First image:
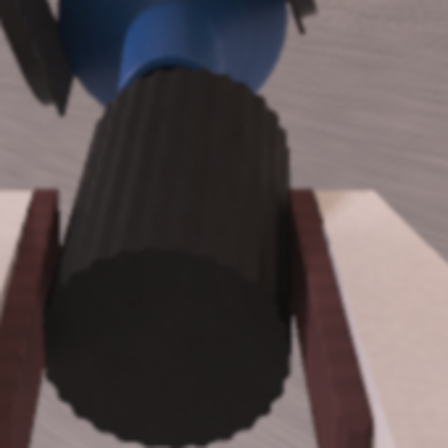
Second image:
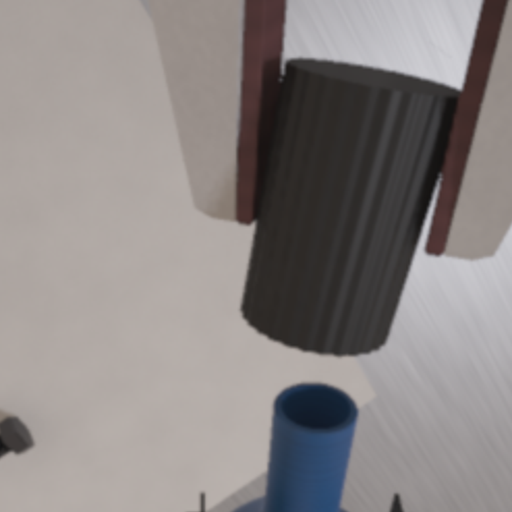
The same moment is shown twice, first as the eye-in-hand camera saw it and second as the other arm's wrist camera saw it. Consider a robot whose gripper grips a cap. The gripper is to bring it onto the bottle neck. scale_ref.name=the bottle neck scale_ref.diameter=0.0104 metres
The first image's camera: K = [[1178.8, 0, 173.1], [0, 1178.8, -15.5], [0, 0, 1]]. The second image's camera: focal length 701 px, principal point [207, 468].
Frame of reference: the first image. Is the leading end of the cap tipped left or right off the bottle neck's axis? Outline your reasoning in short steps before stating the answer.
Leading end at [190, 155]
20 mm back along its center line: [169, 312]
If it were straight, that would be at [194, 269]
The difference has a component of 26.0 px left
At about 14.89 px/mm, that's 26.0 / 14.89 = 1.7 mm
Its tail end leans asin(1.7 / 20) = 5° that way, so its leading end points right
Answer: Right
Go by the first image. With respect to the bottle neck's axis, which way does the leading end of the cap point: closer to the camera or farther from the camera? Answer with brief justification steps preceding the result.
If it were straight, the cap would be seen about 22° from end-on
It's seen about 32° from end-on
Its tail end leans 32 - 22 = 10° farther from the camera, so its leading end points closer to the camera
Answer: Closer
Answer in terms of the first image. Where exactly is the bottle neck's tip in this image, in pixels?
[172, 107]
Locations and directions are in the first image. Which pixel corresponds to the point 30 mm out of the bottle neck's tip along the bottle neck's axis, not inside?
[171, 258]
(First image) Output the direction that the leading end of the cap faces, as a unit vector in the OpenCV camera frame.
[0.08, -0.40, 0.91]
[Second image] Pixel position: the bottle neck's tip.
[315, 406]
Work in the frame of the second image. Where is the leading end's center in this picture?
[313, 321]
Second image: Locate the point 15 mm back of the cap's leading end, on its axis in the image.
[349, 179]
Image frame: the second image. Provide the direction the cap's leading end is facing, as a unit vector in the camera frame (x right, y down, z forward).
[-0.14, 0.80, 0.59]
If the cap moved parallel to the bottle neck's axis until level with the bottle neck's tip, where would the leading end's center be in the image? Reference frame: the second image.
[303, 404]
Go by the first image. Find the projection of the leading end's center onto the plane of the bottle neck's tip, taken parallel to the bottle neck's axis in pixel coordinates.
[188, 107]
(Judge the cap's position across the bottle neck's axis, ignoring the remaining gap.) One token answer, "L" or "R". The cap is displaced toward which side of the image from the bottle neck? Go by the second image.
L
